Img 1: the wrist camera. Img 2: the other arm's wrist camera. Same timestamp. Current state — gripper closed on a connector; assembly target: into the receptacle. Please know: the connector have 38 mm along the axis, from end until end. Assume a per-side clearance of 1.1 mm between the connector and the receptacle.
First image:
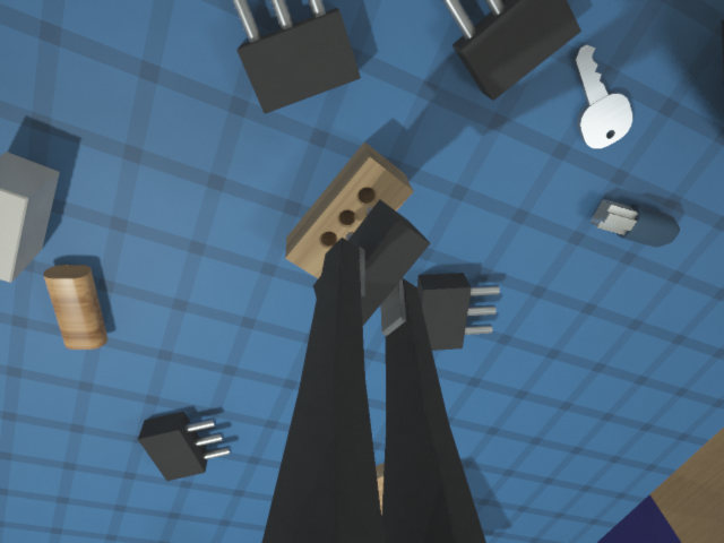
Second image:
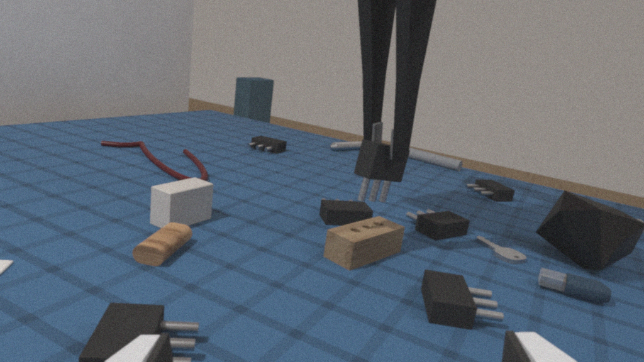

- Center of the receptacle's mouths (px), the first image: [347, 218]
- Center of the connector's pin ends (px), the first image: [351, 237]
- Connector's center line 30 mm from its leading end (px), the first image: [369, 269]
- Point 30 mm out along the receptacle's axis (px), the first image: [354, 255]
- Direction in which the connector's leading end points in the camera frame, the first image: [-0.21, -0.39, 0.90]
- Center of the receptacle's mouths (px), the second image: [367, 226]
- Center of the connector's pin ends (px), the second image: [371, 200]
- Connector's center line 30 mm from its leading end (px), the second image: [383, 157]
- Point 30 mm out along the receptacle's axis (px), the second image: [374, 184]
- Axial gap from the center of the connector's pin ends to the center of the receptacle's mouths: 18.0 mm
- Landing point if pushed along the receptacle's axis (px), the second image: [367, 226]
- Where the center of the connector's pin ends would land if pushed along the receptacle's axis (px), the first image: [347, 216]
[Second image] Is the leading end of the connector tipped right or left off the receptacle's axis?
Left
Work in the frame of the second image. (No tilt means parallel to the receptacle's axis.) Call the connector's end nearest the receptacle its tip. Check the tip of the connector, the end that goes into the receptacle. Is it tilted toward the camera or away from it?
Toward the camera
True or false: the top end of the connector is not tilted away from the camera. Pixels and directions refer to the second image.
False
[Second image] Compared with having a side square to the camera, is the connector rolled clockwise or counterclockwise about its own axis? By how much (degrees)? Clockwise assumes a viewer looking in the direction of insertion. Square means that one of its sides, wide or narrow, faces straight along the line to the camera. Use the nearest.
Clockwise, 35°
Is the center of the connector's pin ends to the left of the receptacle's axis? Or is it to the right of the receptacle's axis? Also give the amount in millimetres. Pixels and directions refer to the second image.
0.0 mm
